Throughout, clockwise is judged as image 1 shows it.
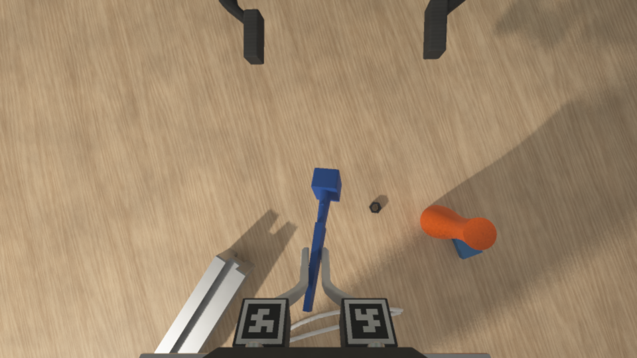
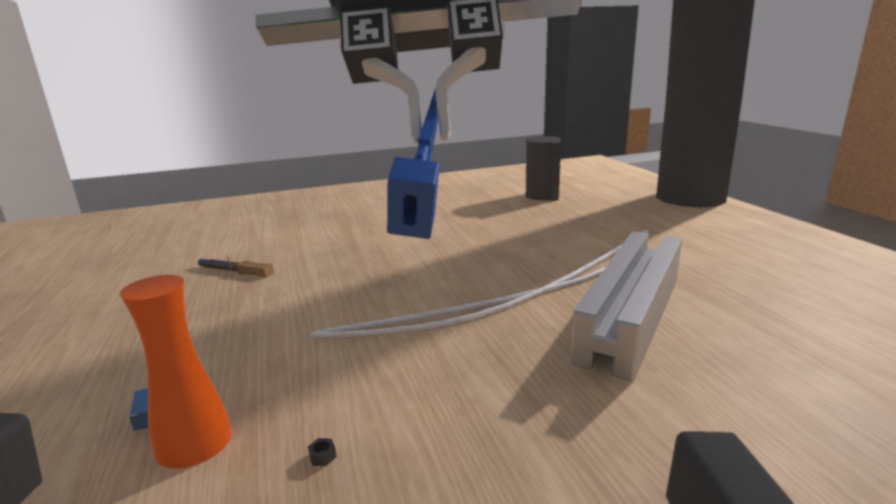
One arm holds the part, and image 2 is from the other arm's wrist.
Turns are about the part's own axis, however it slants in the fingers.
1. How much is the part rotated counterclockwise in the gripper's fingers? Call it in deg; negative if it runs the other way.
9
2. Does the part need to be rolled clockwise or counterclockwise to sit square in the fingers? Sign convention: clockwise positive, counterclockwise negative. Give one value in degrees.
9
